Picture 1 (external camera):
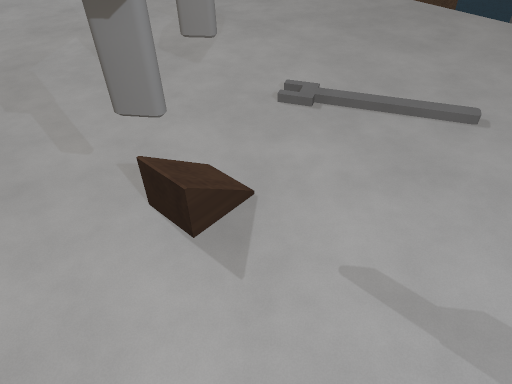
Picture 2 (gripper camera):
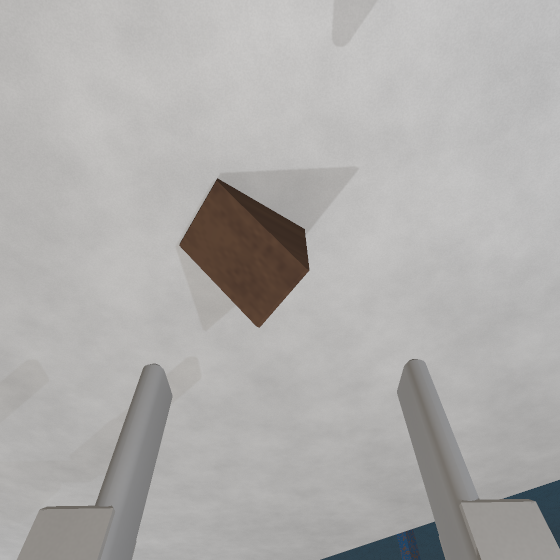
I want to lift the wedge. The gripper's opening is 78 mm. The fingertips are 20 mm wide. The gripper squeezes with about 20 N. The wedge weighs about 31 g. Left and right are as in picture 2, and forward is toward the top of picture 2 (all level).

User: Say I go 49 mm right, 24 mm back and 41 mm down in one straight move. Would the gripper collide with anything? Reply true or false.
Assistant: false
